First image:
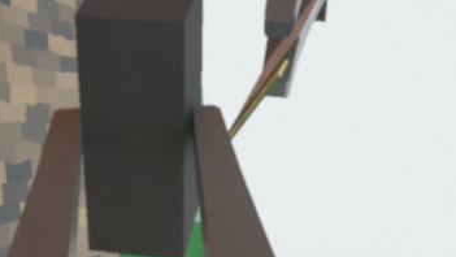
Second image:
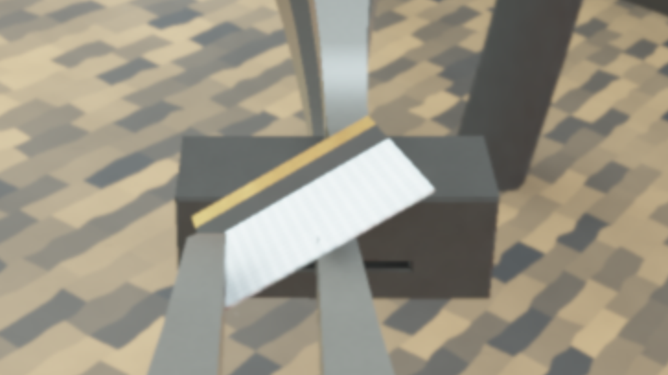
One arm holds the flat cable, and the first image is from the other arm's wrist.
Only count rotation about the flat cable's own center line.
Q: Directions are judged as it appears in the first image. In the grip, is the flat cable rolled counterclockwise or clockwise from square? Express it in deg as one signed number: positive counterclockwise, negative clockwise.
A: -29
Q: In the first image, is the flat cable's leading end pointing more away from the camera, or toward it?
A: toward
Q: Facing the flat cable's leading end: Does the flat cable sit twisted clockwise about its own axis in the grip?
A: yes
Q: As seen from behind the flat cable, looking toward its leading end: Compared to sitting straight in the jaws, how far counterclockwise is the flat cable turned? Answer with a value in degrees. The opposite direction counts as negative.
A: 29
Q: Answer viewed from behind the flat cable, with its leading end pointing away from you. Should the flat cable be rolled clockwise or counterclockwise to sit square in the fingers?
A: clockwise
